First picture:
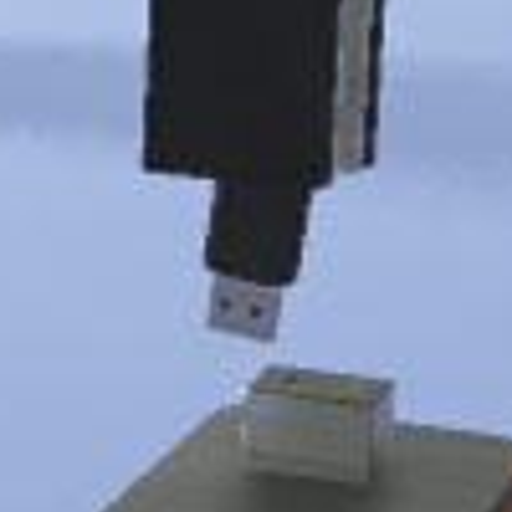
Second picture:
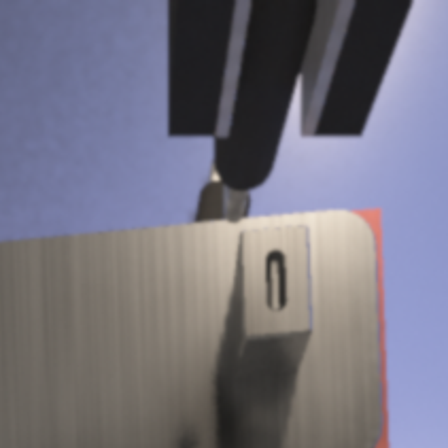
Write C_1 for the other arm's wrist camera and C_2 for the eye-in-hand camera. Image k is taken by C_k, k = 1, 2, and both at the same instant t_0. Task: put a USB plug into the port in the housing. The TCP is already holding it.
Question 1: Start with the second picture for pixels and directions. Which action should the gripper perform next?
Tilt the USB plug's upper end 5° left and 6° to the far side, pivoting on its leading end. Shift the USB plug 8 mm right and 6 mm to the near side. Then push it straight in.
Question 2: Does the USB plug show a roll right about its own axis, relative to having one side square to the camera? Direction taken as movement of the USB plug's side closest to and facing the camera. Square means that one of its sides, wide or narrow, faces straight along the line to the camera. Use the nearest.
yes
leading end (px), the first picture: x=240, y=334
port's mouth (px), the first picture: x=319, y=383
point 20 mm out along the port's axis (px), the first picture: x=324, y=211
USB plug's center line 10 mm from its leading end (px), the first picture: x=253, y=247
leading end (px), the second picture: x=233, y=190
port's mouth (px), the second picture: x=276, y=280
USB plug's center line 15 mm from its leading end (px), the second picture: x=256, y=83
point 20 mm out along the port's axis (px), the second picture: x=306, y=143
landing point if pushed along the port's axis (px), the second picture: x=229, y=231
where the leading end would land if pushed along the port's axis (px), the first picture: x=239, y=391
